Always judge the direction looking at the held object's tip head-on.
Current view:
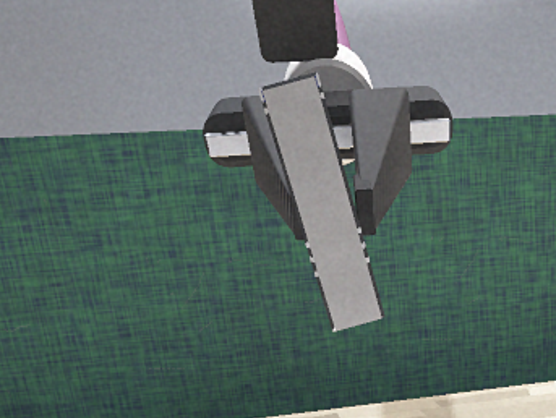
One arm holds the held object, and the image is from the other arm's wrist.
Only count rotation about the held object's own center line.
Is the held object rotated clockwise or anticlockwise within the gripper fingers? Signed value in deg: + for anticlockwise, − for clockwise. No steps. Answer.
11
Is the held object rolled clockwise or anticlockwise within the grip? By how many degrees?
Anticlockwise, 11 degrees
